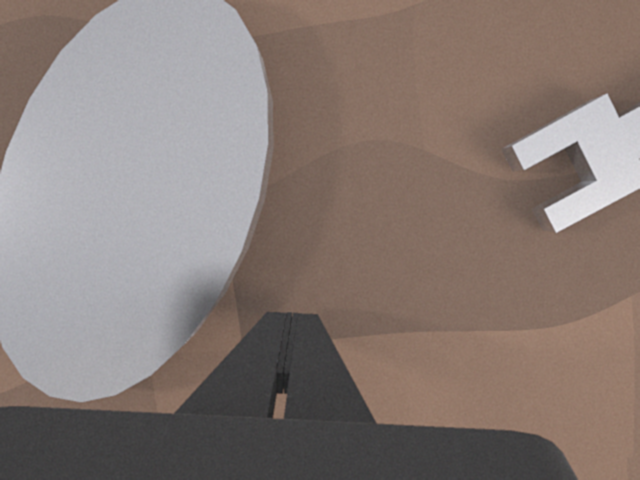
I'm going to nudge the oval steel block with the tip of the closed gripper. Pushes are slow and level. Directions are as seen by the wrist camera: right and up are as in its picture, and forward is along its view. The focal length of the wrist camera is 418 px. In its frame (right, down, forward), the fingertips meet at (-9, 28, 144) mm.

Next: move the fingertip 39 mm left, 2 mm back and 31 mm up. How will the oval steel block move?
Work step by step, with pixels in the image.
The push goes from (292, 321) to (176, 231).
In the image, it goes mostly left.
The center of mass is at (134, 202).
The push's line passes through the center of mass.
Pushing left, through the center of mass, slides it with almost no turn.
Answer: It slides along with almost no turn.
